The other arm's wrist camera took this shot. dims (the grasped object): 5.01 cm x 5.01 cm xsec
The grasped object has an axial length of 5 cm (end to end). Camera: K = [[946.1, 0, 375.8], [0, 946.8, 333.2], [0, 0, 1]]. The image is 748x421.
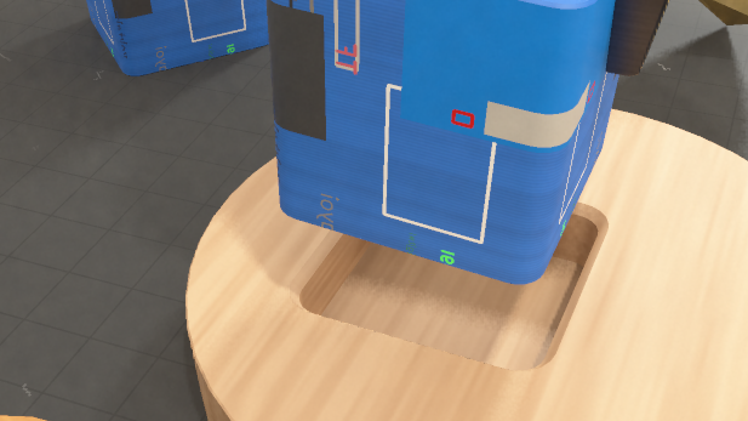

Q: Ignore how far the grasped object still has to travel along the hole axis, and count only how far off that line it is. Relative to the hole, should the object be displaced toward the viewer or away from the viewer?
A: Away from the viewer

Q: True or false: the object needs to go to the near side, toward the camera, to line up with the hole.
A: False

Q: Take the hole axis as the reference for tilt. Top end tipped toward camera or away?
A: toward

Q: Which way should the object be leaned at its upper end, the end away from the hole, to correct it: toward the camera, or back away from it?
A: Back away from it

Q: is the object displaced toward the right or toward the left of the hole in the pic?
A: toward the left

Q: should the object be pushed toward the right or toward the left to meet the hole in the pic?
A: toward the right

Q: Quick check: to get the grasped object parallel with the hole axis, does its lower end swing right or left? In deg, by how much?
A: 2 deg right

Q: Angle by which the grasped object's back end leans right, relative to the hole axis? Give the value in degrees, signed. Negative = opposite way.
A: 2

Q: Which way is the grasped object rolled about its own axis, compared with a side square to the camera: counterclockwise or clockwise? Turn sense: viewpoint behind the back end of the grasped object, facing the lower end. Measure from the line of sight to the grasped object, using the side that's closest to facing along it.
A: Clockwise

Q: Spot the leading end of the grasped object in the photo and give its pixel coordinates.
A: [447, 173]

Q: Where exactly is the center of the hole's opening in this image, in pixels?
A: [454, 254]

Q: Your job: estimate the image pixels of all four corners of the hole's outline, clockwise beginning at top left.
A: [389, 164], [605, 213], [537, 370], [288, 299]

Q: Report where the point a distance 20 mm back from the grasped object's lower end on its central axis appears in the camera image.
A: [456, 80]

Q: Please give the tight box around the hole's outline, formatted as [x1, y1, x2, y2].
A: [288, 164, 605, 370]

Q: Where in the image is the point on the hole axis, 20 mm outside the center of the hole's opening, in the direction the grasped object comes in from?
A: [457, 174]

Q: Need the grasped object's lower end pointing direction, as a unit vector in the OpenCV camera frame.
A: [-0.02, 0.69, 0.72]

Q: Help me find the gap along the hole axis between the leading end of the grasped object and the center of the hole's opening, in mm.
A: 21.9

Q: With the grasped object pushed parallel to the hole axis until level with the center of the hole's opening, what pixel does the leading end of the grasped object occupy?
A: [444, 261]

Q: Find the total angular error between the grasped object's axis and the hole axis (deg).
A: 3
